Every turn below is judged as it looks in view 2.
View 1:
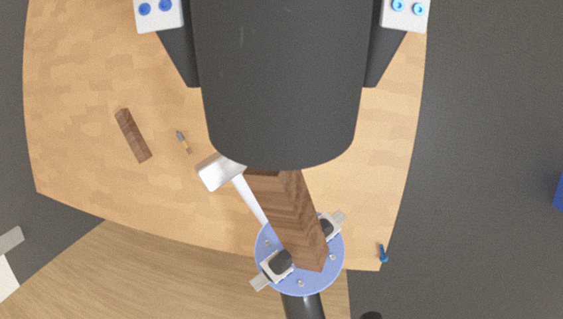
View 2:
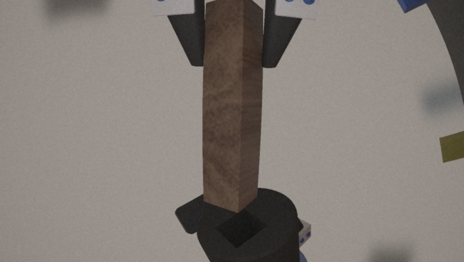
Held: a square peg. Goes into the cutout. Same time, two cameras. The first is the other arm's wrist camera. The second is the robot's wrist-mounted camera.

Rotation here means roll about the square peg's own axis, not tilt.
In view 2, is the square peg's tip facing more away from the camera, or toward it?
Away

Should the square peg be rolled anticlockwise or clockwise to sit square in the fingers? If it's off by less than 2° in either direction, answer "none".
Anticlockwise
